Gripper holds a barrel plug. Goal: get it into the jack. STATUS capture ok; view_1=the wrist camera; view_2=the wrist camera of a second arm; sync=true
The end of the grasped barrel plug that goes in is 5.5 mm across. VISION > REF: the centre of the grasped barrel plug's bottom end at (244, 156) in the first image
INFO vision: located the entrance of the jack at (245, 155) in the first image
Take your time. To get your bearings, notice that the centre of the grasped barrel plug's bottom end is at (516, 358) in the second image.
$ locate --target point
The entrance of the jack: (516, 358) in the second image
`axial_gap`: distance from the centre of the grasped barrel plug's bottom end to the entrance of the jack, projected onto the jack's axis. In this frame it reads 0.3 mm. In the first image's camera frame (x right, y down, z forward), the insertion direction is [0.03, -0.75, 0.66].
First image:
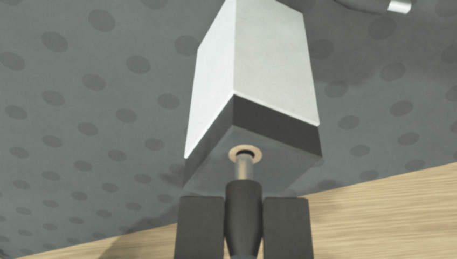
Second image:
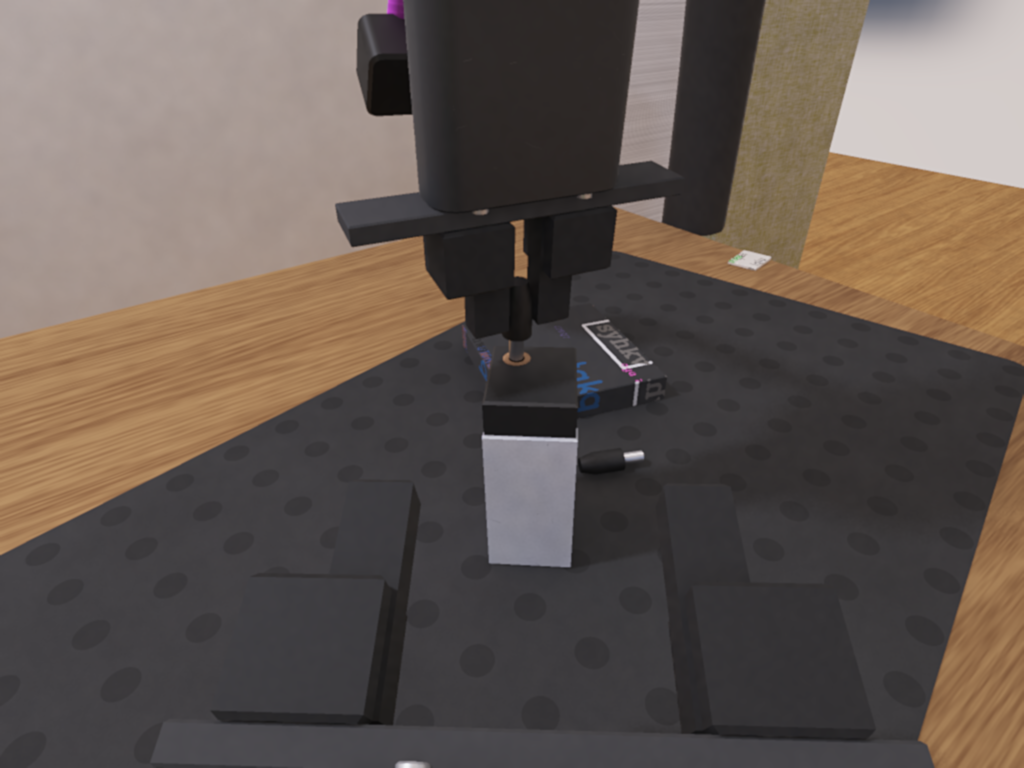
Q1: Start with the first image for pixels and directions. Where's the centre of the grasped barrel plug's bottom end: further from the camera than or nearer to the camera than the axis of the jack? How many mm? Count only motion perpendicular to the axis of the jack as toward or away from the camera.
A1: 0.4 mm further
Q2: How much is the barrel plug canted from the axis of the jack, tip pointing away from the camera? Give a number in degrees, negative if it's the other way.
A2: -4
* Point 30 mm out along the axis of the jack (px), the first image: (244, 246)
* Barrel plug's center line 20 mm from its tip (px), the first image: (243, 216)
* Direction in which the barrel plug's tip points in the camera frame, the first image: [0.03, -0.80, 0.60]
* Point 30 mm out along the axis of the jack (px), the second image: (515, 283)
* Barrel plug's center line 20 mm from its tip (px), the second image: (517, 311)
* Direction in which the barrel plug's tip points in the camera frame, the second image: [-0.02, 0.79, 0.61]
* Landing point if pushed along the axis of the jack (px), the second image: (516, 359)
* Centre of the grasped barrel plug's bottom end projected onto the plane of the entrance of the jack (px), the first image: (244, 156)
